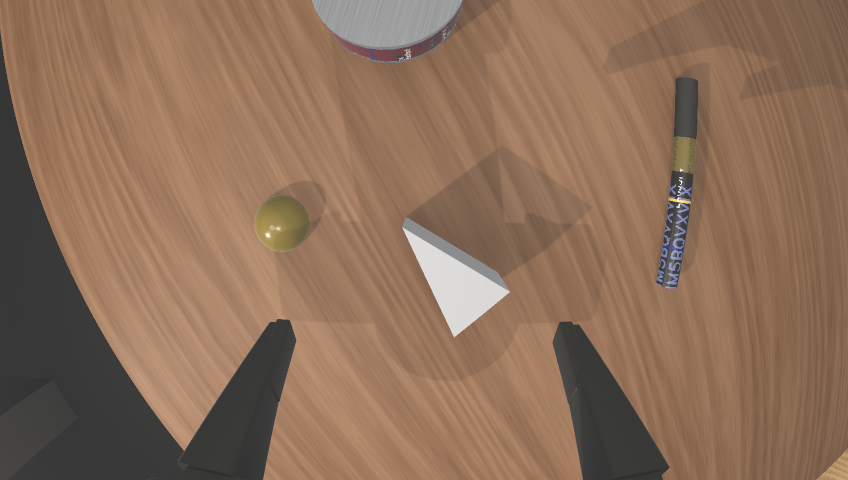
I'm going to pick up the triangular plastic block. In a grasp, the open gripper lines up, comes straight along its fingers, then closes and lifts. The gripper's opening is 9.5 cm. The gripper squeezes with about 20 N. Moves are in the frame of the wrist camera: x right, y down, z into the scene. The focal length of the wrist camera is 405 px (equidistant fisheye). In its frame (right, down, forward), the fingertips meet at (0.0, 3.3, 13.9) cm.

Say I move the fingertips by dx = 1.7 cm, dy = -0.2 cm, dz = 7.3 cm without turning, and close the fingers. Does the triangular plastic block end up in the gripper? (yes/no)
no

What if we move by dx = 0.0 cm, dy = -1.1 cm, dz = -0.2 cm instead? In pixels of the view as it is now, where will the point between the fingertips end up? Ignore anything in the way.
(424, 304)

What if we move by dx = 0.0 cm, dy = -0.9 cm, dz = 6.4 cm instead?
(424, 287)
